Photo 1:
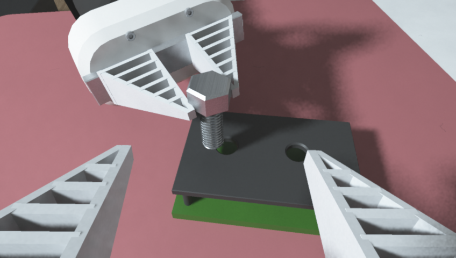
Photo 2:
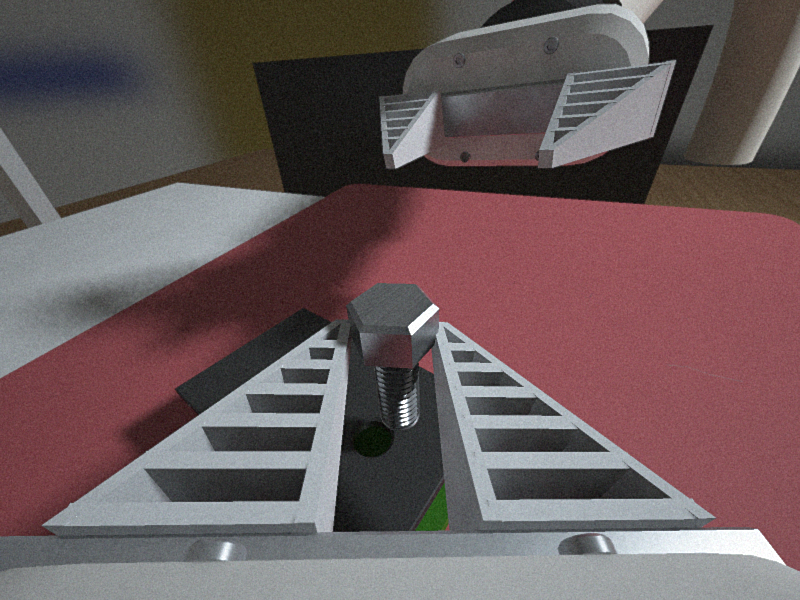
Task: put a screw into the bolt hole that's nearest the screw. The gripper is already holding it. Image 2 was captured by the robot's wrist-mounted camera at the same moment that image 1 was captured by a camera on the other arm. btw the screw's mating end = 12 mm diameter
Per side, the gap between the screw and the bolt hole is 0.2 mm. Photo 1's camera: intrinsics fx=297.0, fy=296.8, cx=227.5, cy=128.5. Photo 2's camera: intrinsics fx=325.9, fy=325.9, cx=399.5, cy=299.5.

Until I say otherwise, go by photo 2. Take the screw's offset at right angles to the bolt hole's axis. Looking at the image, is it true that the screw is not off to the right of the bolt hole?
No
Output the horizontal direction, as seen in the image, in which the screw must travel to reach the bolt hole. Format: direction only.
left
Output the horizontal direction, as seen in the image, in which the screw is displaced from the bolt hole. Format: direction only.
right
